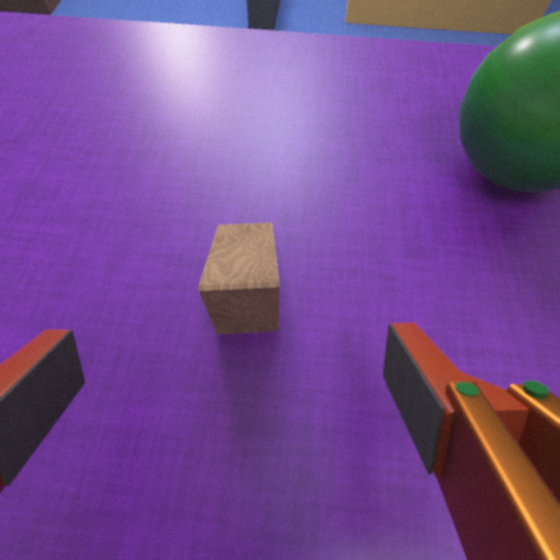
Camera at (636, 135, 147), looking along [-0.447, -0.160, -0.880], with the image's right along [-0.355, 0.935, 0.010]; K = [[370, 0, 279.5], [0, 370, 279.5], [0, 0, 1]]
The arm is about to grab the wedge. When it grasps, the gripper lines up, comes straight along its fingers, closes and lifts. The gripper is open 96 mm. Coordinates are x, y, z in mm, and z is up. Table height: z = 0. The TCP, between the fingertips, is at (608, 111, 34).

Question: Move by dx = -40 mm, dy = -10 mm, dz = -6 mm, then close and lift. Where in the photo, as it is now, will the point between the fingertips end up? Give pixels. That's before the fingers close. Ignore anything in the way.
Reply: (254, 254)

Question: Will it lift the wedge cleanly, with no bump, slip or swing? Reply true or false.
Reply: true
